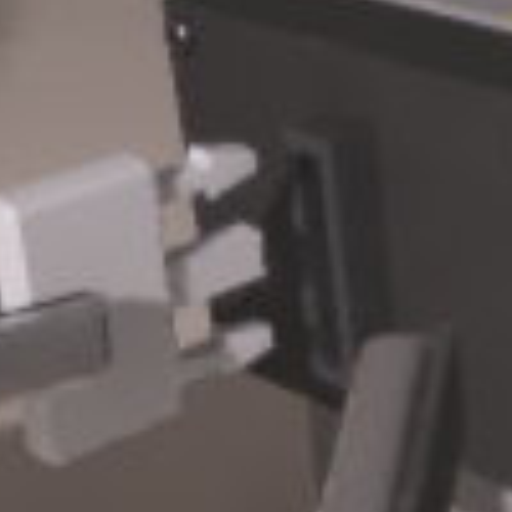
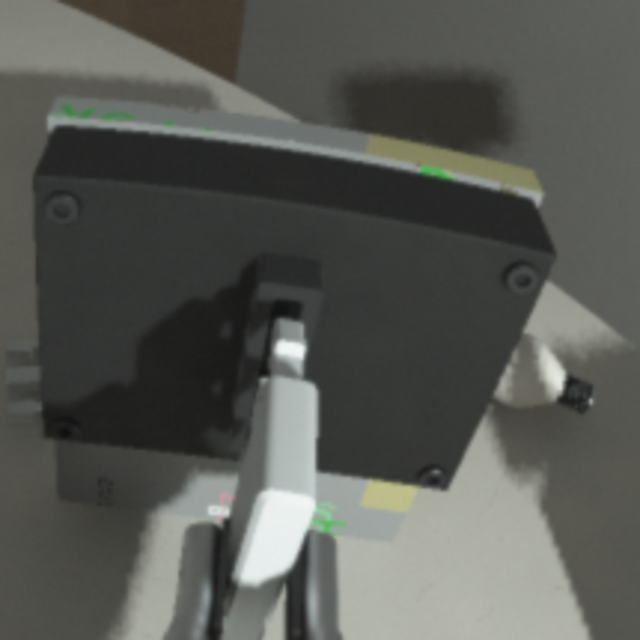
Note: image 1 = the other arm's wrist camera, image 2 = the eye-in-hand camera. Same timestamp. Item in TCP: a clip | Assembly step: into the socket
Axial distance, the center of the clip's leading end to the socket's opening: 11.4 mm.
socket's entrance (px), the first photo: [320, 264]
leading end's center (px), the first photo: [254, 248]
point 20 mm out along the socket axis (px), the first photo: [220, 307]
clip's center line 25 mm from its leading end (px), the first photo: [116, 300]
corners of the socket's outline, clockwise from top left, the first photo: [296, 148], [319, 156], [343, 373], [322, 363]
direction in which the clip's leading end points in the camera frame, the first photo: [0.68, -0.39, 0.62]
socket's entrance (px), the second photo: [272, 377]
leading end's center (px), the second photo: [269, 393]
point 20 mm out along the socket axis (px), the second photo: [270, 455]
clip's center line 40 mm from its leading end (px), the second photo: [257, 582]
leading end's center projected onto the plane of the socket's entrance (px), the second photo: [270, 350]
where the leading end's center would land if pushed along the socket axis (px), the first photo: [311, 224]
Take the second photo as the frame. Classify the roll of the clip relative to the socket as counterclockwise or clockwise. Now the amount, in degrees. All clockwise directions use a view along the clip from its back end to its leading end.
clockwise, 2°
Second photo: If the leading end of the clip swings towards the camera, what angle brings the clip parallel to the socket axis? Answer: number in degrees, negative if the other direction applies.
1
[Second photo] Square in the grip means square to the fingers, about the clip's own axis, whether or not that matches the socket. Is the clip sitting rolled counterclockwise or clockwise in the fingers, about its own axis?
clockwise
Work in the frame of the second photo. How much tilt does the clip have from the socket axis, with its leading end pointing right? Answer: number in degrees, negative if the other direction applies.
1
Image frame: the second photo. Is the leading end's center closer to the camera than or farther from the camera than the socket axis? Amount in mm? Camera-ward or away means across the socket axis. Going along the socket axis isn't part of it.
closer, 6.5 mm
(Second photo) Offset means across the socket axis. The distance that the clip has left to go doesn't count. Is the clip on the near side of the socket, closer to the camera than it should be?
Yes
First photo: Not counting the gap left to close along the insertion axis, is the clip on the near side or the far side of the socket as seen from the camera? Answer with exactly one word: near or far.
near
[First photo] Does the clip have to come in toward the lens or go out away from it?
out
